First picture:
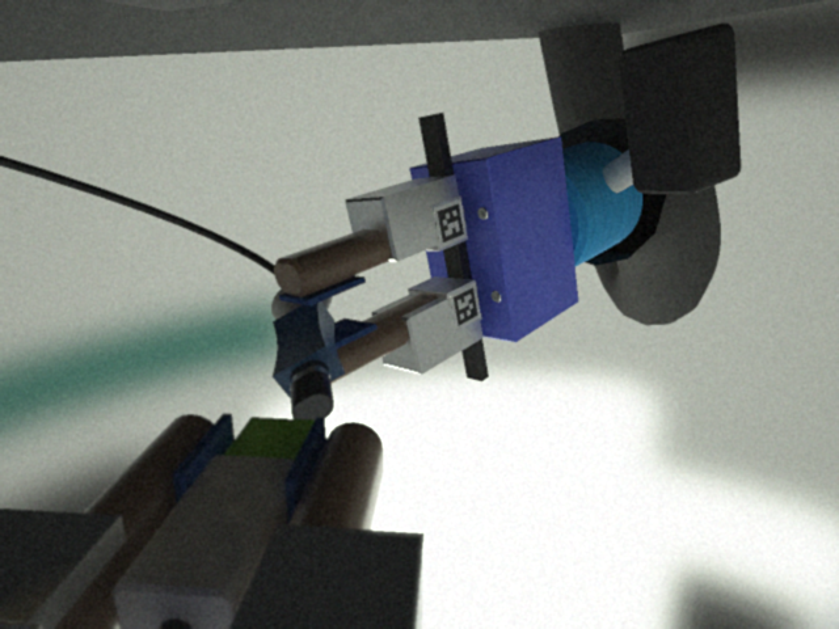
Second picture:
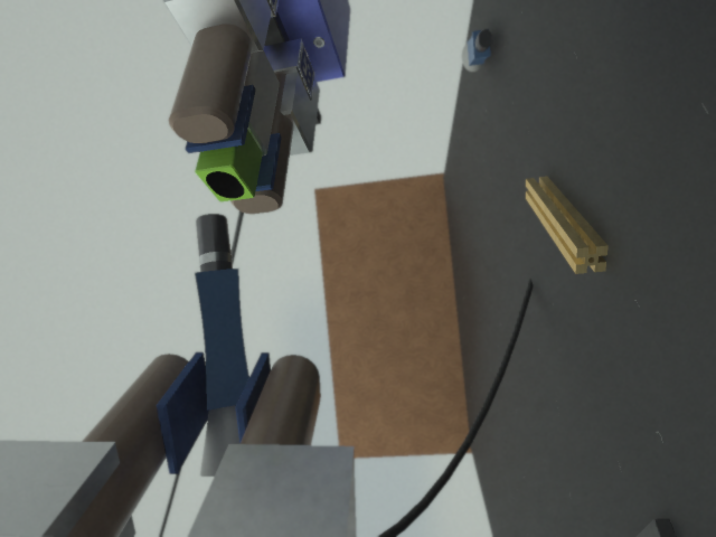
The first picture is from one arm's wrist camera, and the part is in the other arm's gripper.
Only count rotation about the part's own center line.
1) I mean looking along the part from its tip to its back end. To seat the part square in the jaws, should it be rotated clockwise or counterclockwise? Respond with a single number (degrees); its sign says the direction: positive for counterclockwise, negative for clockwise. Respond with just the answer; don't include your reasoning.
-18
